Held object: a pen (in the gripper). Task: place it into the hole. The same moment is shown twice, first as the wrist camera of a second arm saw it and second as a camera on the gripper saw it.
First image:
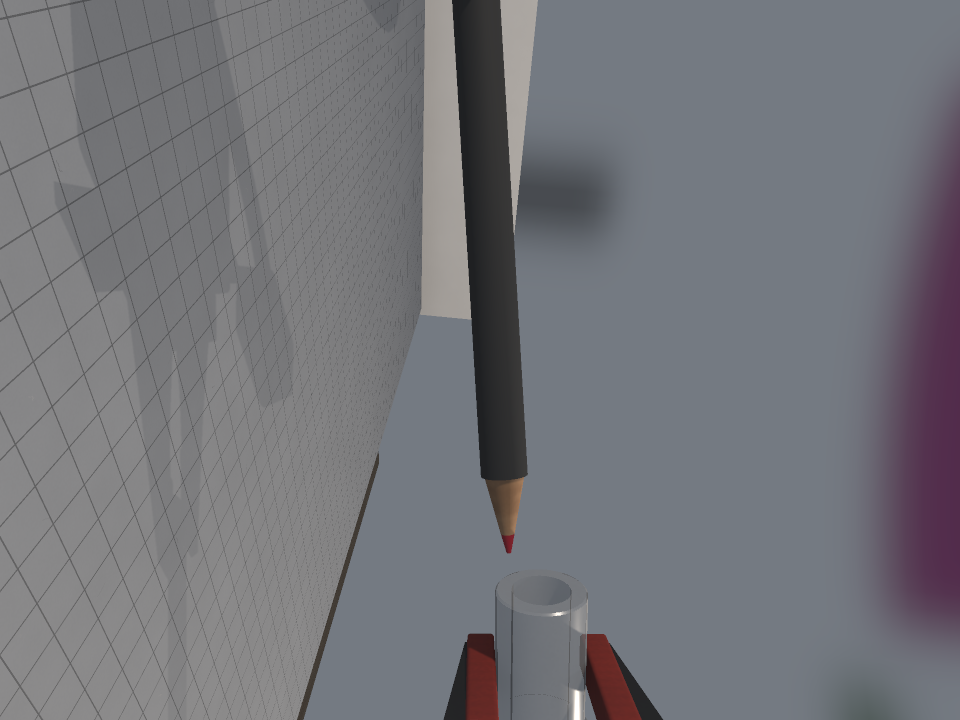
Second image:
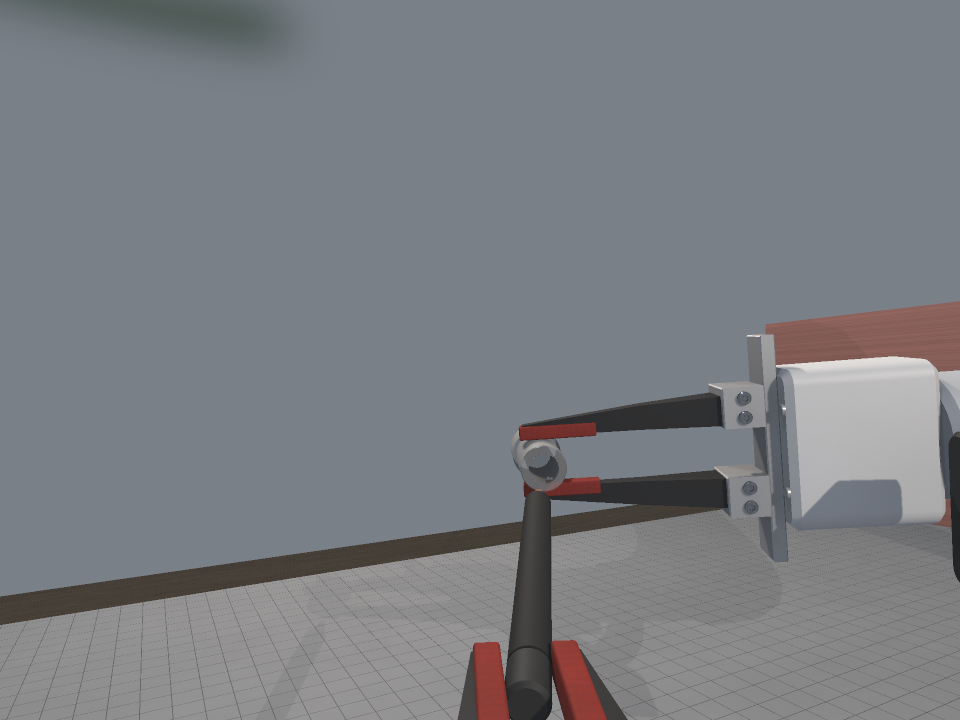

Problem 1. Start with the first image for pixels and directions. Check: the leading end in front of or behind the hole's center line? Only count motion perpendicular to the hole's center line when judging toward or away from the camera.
behind
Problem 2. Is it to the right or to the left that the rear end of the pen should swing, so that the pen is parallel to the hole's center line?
right
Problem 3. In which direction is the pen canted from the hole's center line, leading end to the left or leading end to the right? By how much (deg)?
4 degrees right
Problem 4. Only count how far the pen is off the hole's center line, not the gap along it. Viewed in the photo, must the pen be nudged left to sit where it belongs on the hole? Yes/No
No
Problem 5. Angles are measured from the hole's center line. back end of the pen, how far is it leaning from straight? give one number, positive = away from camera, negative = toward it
+6°
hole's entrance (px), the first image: (541, 589)
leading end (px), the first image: (508, 552)
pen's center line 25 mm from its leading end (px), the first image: (501, 435)
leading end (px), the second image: (538, 489)
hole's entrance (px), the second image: (543, 468)
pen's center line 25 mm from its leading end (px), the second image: (537, 511)
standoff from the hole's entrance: 6.6 mm
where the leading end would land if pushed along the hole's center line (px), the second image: (537, 485)
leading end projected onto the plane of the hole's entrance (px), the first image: (508, 582)
